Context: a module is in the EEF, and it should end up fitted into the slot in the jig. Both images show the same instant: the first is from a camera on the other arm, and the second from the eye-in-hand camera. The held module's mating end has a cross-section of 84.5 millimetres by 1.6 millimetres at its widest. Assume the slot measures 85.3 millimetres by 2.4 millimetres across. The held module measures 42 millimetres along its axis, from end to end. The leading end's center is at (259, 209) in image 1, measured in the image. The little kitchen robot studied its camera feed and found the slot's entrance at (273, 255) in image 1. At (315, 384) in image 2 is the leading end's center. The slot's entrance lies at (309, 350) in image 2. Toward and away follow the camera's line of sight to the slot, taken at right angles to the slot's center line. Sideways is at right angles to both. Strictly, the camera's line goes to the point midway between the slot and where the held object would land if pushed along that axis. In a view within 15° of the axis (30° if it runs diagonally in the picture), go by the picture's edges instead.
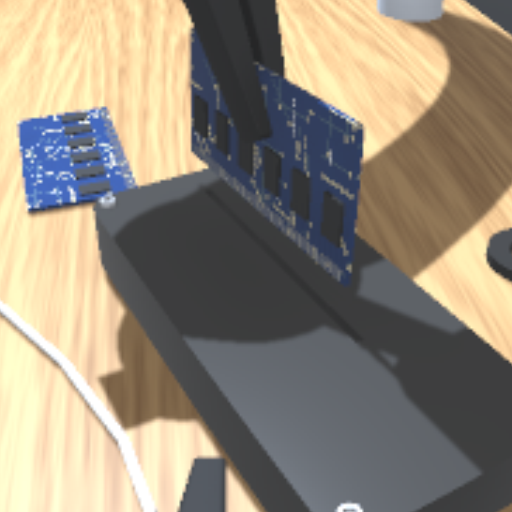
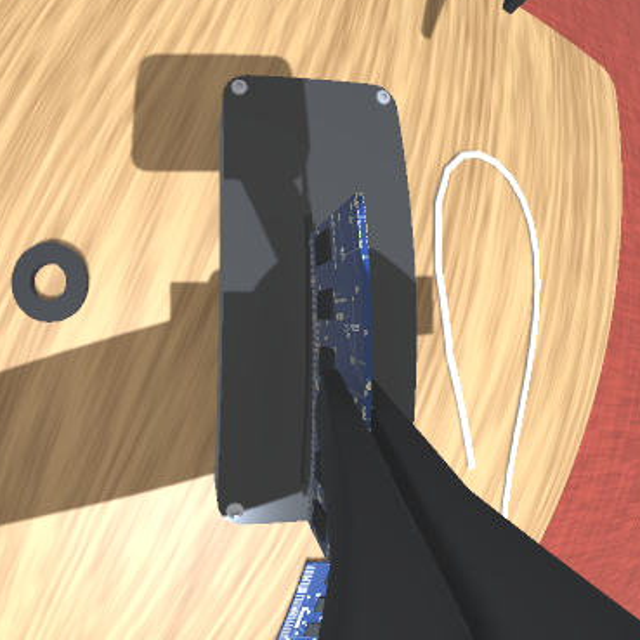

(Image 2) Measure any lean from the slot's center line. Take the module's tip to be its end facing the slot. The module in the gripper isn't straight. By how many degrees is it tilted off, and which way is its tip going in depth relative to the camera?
2°, tip away from the camera

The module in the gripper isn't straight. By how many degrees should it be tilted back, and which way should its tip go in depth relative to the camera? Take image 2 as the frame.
2°, tip toward the camera

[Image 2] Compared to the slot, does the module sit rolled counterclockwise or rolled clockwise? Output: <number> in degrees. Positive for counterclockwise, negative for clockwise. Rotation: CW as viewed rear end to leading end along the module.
1

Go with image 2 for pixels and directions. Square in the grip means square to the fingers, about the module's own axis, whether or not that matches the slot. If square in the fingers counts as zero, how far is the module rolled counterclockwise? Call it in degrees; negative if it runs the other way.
0

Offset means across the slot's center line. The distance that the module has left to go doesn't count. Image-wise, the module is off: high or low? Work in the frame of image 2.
Low

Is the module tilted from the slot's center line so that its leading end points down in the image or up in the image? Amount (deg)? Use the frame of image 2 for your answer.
up, 1 degree

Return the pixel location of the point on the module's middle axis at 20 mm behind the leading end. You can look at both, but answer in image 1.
(261, 145)

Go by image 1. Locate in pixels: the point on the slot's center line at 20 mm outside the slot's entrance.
(272, 192)

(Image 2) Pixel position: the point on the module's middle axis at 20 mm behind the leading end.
(335, 396)

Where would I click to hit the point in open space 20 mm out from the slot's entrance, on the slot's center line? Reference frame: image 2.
(330, 355)

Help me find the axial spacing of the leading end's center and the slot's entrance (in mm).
9.9 mm

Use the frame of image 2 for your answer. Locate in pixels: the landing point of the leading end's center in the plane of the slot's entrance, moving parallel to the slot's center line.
(306, 379)

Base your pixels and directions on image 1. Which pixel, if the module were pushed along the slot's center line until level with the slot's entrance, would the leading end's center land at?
(260, 239)
